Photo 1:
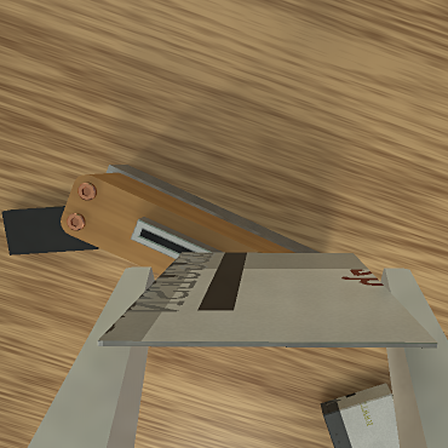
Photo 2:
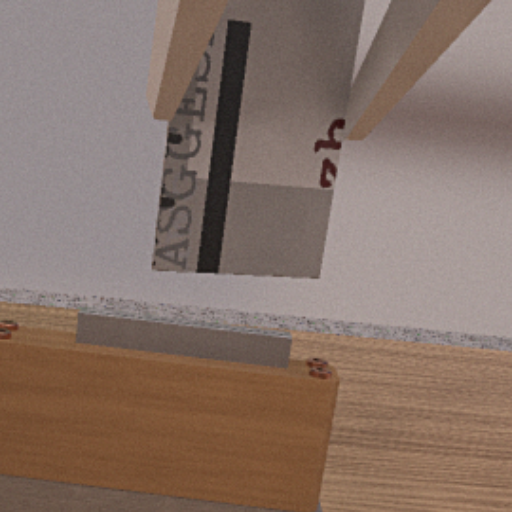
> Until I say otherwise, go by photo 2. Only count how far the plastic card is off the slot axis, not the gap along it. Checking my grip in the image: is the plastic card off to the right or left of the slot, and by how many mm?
Right, 13.1 mm
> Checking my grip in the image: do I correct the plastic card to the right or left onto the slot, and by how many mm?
Left, 13.1 mm
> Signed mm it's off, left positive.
-13.1 mm
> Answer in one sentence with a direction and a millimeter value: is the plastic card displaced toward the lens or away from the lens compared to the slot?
It is displaced 13.3 mm away from the lens.
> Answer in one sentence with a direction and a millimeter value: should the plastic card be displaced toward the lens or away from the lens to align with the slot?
It should be displaced 13.3 mm toward the lens.
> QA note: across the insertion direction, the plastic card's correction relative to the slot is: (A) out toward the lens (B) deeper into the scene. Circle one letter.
A
